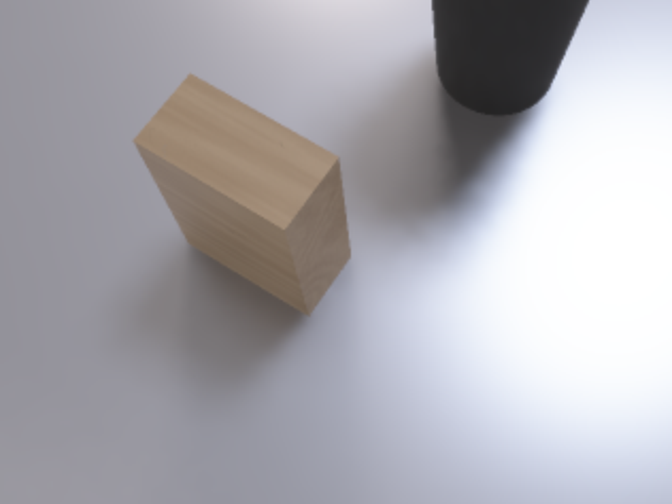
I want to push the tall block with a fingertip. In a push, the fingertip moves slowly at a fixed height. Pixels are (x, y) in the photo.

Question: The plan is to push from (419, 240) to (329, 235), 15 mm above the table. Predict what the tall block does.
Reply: It slides along with almost no turn.
